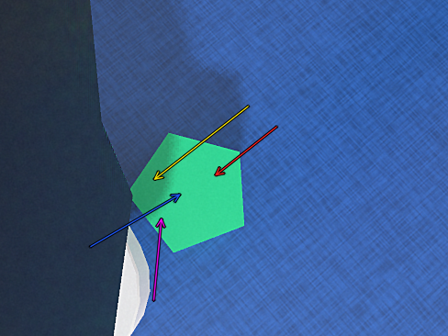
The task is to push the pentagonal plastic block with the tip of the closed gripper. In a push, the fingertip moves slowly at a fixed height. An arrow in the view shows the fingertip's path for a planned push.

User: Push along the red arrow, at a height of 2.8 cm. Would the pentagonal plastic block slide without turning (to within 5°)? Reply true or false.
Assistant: true
